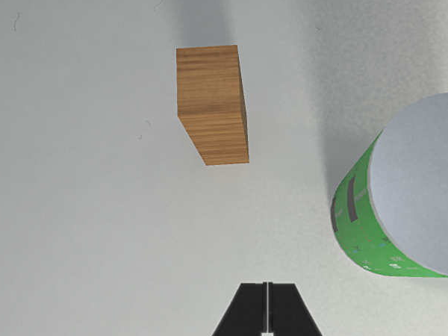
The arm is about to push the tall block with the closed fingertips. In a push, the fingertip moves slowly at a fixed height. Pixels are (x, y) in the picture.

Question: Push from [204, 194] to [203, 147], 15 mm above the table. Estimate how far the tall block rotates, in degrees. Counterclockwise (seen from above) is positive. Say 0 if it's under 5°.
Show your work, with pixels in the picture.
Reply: In the picture, it goes mostly up.
The center of mass is at [218, 115]. Projected to the push's height, it's at [224, 133].
The push's line passes left of the center of mass.
Pushing up, left of the center of mass, turns it clockwise.
Answer: -14
